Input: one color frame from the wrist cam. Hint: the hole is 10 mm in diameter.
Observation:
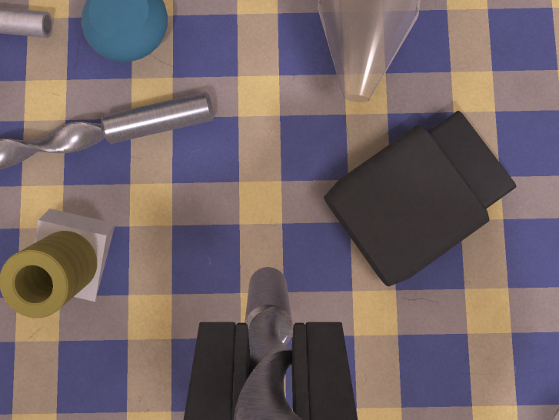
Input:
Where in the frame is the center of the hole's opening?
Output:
(32, 284)
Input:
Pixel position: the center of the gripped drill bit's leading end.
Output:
(267, 284)
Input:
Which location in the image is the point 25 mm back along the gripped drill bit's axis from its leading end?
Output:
(268, 318)
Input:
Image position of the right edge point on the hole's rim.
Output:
(52, 285)
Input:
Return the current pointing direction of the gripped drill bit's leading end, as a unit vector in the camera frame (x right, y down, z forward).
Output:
[-0.01, -0.06, 1.00]
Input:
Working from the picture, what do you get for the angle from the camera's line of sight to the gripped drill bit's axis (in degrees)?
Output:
14
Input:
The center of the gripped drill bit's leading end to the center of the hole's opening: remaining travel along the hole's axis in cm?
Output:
0.74 cm
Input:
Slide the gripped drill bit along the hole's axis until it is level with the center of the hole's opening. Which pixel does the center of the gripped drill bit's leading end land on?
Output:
(270, 274)
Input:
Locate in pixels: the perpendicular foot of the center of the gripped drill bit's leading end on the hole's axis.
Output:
(18, 295)
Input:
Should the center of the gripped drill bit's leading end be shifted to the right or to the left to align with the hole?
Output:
Left
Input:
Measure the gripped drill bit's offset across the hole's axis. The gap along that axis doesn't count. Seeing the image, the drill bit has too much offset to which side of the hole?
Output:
The right
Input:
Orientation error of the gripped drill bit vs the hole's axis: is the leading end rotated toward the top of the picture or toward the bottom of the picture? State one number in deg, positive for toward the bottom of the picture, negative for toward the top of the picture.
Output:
5
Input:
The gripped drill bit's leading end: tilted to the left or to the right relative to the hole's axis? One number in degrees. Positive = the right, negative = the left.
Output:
-4
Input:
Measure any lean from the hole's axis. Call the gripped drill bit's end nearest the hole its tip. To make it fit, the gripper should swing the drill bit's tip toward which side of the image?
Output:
Right
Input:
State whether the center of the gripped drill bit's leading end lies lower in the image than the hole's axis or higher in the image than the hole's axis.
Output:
Higher
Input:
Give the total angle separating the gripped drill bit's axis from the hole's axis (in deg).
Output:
7
